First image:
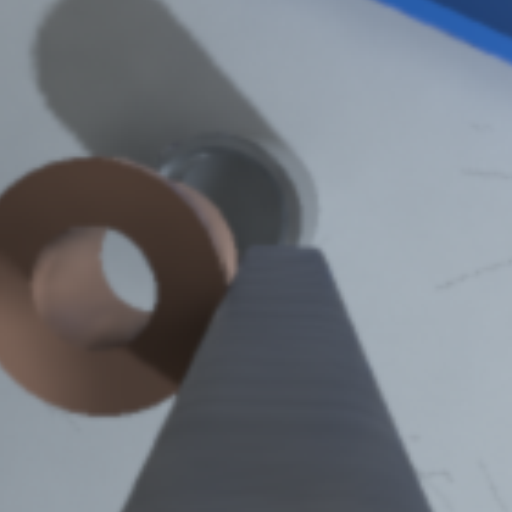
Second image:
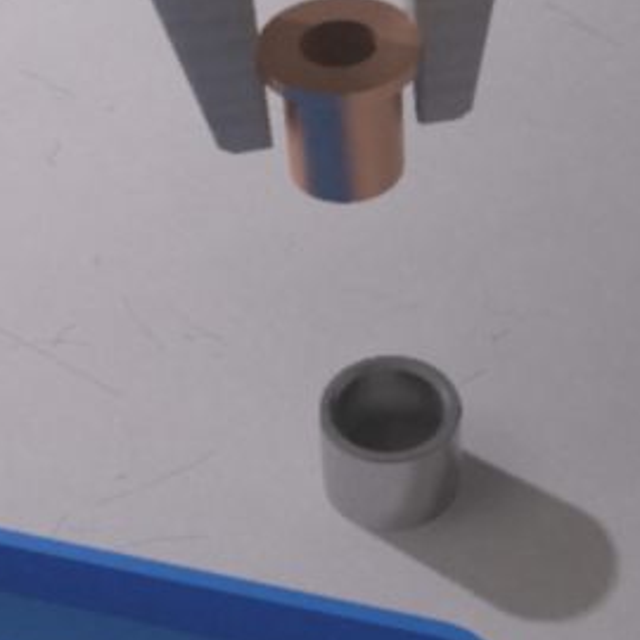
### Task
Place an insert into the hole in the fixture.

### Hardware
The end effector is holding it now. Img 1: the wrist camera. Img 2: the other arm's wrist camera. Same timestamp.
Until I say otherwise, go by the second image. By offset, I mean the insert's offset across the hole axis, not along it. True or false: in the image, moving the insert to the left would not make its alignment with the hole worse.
False

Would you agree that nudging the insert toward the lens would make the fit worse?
Yes

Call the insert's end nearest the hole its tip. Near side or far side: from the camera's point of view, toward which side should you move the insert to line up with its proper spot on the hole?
Far side

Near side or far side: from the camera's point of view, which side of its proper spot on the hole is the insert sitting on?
Near side
